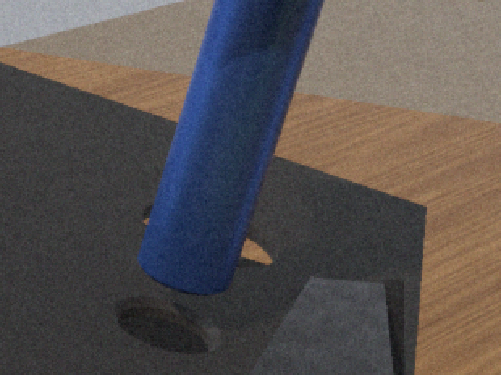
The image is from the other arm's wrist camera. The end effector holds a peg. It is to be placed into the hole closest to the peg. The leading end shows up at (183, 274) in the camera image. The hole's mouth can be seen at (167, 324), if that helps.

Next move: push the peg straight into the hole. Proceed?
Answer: Yes. It's lined up and straight, so slide it straight in.
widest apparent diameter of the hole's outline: 97 px
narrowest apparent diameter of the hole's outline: 42 px
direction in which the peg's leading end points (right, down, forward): [-0.30, 0.87, 0.40]
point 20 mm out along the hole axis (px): (230, 123)
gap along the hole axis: 5.2 mm
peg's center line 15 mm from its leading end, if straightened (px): (230, 121)
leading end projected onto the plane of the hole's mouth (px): (167, 324)
